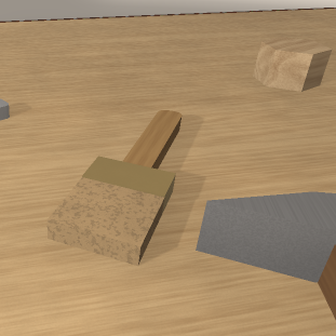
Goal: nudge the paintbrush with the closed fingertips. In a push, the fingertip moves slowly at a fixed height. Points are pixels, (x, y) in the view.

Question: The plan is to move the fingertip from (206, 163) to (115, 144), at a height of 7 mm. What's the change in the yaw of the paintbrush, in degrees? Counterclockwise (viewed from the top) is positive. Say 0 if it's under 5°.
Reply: 25
